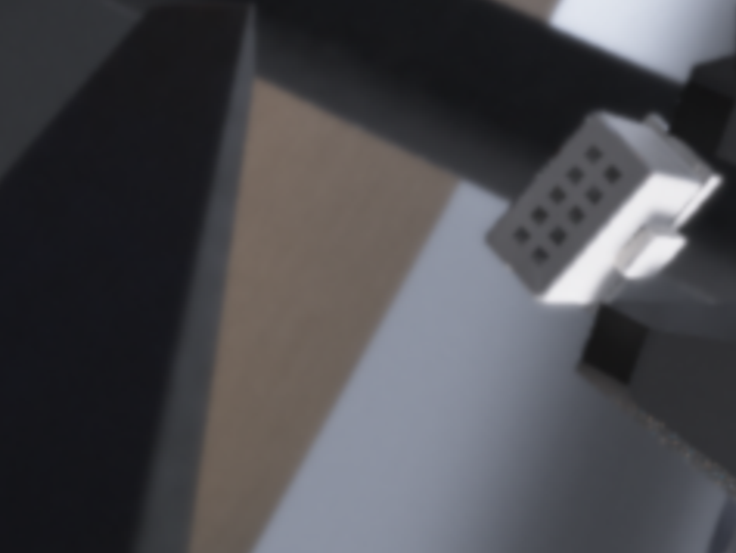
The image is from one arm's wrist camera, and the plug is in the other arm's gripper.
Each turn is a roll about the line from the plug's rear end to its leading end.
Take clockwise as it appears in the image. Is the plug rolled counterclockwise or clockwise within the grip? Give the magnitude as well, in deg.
Clockwise, 21°
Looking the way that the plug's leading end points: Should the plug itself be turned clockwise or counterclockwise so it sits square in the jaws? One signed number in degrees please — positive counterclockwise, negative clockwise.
-21
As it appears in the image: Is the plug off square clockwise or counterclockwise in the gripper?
Clockwise
